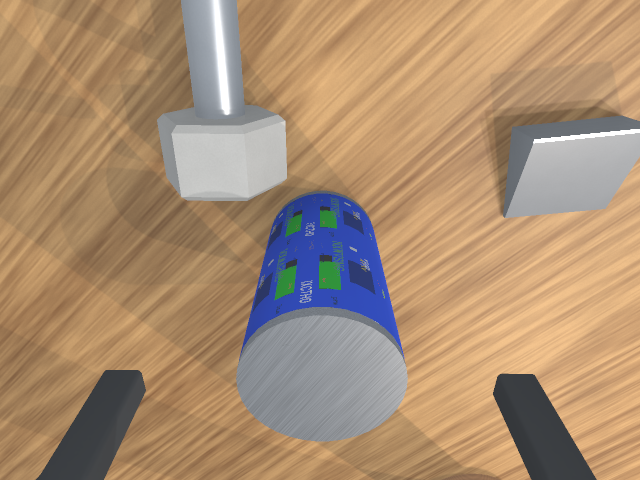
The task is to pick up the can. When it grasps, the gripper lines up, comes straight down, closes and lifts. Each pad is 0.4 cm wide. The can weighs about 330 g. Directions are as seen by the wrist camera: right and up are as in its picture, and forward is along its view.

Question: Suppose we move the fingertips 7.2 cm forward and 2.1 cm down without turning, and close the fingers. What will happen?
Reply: It's held firmly, and lifts cleanly.

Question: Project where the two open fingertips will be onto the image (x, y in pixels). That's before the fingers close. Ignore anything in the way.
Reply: (218, 374) and (419, 376)

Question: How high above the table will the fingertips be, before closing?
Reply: 11.7 cm

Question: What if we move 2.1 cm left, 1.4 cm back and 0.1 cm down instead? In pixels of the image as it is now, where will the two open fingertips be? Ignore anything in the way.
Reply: (11, 409) and (416, 413)

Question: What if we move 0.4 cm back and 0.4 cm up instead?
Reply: (137, 369) and (501, 373)

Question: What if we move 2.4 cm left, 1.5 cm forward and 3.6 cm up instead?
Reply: (76, 226) and (380, 229)

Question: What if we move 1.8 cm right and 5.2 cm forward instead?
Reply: (255, 331) and (484, 334)

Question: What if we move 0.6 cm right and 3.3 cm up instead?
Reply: (171, 234) and (520, 237)

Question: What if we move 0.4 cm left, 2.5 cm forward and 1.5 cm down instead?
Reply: (165, 404) and (444, 407)
